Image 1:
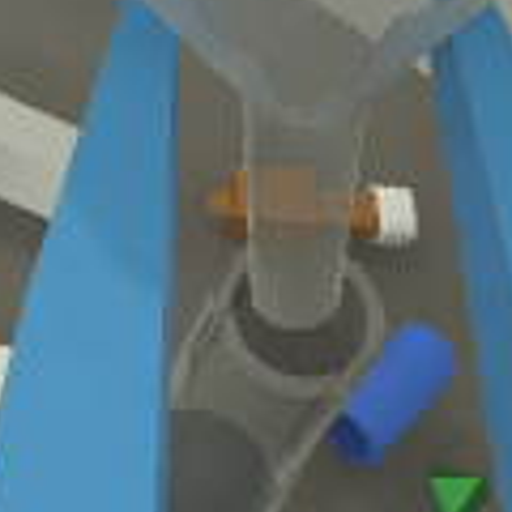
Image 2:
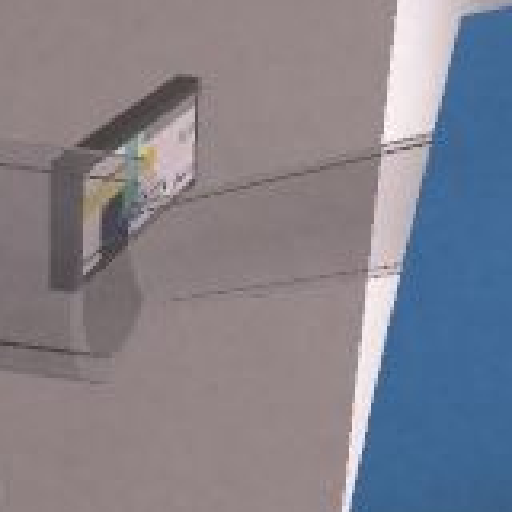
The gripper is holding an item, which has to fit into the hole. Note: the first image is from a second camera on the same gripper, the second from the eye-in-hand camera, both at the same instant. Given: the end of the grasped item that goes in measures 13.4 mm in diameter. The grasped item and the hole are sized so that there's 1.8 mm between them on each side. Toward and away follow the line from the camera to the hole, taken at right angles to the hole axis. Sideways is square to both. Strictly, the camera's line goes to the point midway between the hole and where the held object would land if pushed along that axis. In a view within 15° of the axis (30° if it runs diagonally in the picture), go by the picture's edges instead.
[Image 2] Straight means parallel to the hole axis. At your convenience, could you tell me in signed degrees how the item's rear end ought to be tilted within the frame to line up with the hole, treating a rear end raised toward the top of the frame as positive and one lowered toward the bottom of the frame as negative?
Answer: -18°

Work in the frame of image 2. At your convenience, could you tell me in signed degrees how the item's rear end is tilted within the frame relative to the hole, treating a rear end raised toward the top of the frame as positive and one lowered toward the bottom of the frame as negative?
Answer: +18°

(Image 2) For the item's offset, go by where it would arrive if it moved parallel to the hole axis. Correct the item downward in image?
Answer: Yes

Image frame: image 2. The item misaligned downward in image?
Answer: No
